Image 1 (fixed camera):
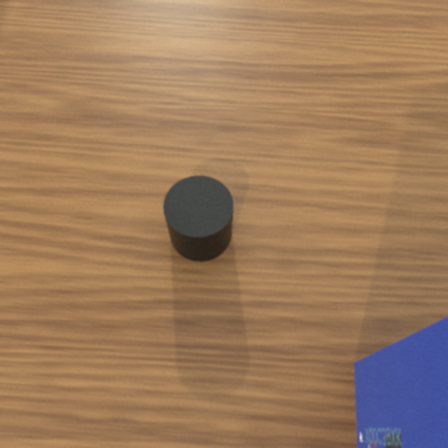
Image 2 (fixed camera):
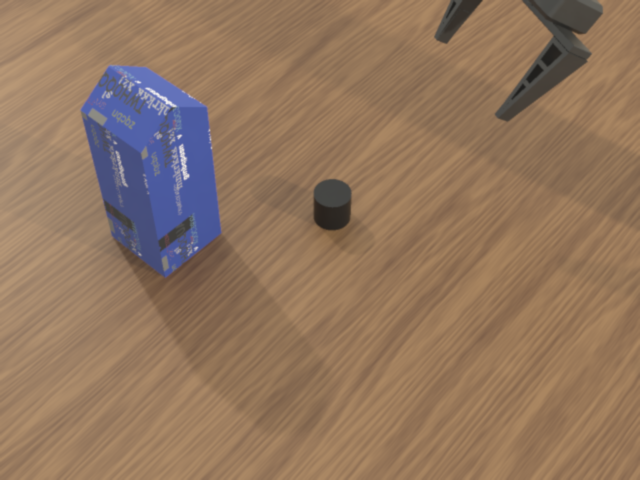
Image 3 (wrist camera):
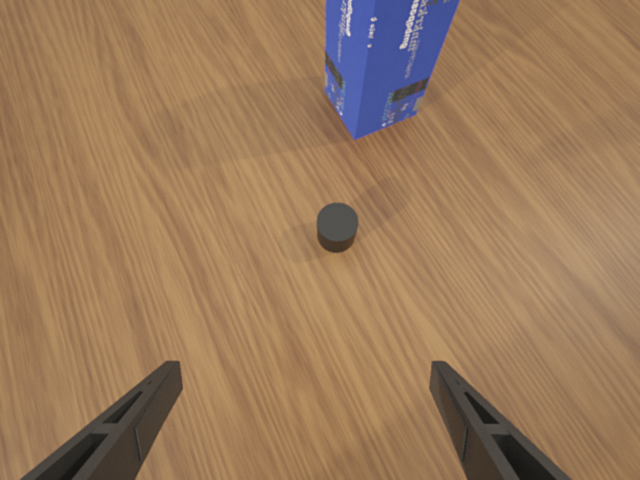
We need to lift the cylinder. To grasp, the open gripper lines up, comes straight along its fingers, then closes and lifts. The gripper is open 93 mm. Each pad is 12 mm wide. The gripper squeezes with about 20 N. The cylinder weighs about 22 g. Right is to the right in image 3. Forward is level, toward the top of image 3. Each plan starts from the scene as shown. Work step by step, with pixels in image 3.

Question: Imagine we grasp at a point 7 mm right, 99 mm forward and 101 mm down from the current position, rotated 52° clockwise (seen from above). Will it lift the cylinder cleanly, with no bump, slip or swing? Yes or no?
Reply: Open fingertips: [286, 183] and [362, 275]
Their height above the table: 35 mm
Way in: clear.
Between the pads: nothing. They close 3 mm short of it.
Answer: No

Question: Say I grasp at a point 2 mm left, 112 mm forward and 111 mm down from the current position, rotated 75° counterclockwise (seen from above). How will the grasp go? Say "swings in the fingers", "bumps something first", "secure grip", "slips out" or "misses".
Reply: Open fingertips: [294, 272] and [326, 166]
Their height above the table: 25 mm
Way in: clear.
The fingers overlap it by 10 mm from their tips.
They meet a corner or a slope.
That's too steep for friction to hold.
Answer: slips out

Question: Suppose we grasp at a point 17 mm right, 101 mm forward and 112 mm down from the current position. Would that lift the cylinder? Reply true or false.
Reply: Open fingertips: [276, 230] and [395, 229]
Their height above the table: 25 mm
Way in: clear.
The fingers overlap it by 11 mm from their tips.
Width at the pads: 31 mm
Once gripped, the pads press on it head-on.
Weight: about 22 g
Center of mass: [336, 228]
The pads can hold that.
Answer: true
